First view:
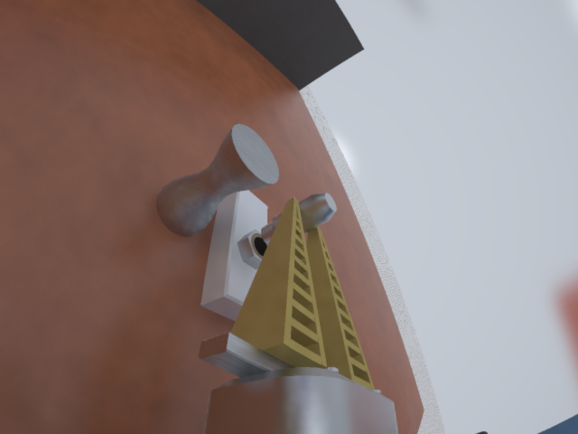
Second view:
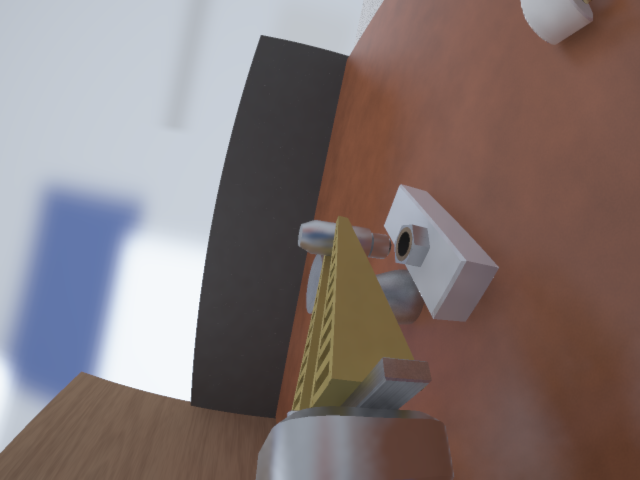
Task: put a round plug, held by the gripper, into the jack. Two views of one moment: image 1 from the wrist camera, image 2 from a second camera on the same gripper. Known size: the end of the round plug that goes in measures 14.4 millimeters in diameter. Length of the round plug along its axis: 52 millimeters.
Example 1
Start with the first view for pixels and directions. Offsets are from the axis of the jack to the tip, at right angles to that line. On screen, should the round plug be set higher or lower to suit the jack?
lower
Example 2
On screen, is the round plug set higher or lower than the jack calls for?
higher
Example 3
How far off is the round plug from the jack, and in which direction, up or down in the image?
4.1 mm up
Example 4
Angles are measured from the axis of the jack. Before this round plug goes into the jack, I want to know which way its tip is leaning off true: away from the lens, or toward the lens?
Away from the lens
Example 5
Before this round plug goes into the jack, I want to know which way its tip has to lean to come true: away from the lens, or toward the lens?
Toward the lens
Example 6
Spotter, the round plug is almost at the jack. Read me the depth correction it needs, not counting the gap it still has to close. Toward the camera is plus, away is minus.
-2.5 mm
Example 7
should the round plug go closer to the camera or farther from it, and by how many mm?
farther from the camera, 2.5 mm
